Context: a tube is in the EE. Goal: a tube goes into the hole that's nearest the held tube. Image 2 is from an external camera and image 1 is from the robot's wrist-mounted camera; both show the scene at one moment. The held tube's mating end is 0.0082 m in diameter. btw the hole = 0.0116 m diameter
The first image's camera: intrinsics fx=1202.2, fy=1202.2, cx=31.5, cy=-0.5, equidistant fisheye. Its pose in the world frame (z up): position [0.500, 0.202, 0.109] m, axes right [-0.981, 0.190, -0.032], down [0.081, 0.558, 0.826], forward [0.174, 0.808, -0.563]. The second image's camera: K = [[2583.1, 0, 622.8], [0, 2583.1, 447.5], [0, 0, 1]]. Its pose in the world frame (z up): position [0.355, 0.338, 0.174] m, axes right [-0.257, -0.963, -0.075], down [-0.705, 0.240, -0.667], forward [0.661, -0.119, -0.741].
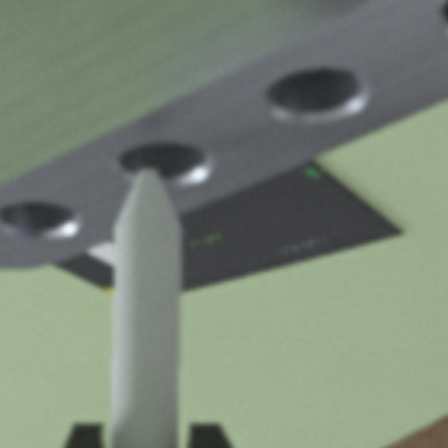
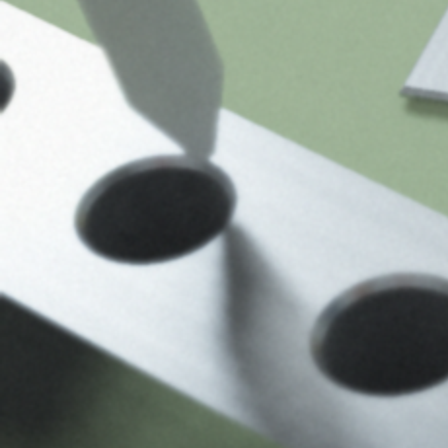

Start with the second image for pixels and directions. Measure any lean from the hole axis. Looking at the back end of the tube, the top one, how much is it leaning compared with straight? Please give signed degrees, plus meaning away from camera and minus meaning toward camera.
+2°
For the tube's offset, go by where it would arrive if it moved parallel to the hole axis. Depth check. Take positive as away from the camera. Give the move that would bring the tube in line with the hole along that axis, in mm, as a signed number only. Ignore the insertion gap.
-1.3
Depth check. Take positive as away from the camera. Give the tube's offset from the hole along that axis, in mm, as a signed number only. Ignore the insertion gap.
+1.3
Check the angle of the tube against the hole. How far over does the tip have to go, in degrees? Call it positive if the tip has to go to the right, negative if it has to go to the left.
-7°
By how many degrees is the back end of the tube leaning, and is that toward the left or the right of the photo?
7°, toward the left.
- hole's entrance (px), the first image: (163, 165)
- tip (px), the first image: (148, 171)
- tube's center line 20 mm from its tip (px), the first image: (146, 325)
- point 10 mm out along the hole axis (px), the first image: (164, 235)
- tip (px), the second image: (204, 152)
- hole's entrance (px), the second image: (155, 208)
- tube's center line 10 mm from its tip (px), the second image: (161, 55)
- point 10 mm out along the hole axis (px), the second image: (127, 111)
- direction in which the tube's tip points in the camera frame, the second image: [0.20, 0.66, 0.73]
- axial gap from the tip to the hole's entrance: 3.1 mm
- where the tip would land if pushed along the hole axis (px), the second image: (212, 182)
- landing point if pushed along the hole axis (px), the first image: (148, 149)
